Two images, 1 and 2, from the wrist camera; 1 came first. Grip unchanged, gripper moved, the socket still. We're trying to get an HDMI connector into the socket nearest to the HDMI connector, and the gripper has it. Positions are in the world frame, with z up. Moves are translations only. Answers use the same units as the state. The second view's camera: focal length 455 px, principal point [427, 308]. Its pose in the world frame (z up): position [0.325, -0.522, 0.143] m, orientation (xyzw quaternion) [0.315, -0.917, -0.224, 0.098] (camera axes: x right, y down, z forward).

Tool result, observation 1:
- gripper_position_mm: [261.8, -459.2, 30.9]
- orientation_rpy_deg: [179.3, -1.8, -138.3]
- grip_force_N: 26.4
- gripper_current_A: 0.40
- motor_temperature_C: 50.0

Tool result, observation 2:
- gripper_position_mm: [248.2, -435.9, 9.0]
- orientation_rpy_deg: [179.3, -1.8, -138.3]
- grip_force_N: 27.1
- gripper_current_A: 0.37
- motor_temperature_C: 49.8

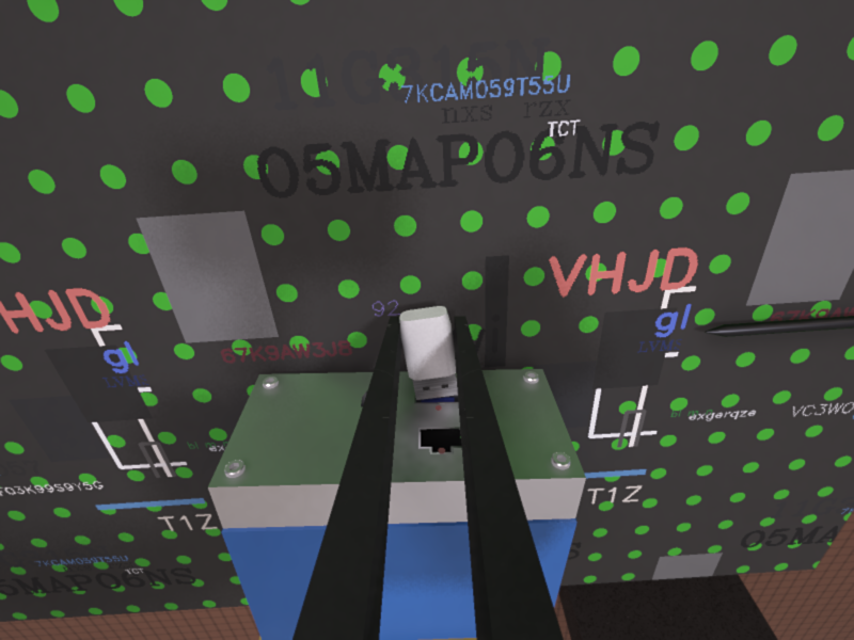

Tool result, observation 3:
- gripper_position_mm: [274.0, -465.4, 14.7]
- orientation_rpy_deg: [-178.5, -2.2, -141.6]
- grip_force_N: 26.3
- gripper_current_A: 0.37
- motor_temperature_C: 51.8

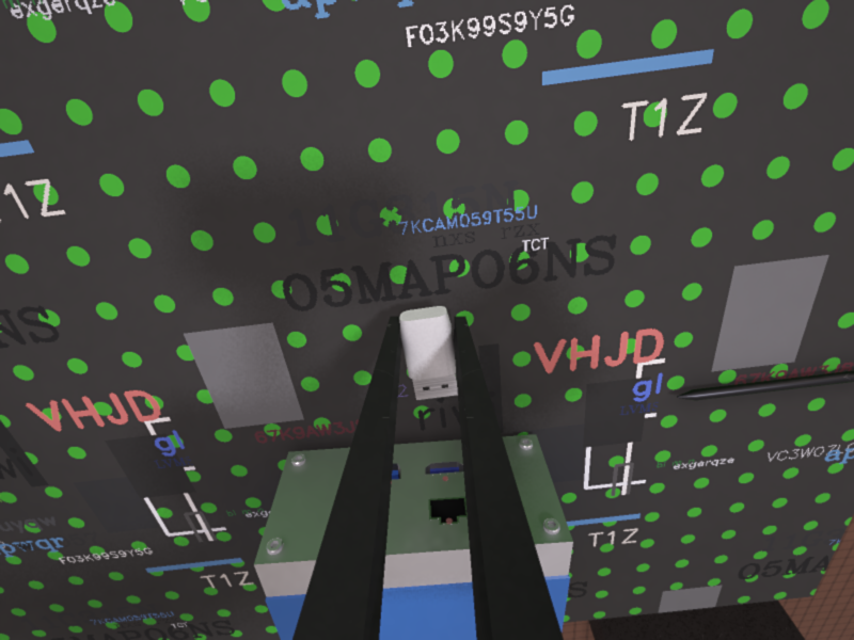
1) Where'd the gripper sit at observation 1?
[261.8, -459.2, 30.9]
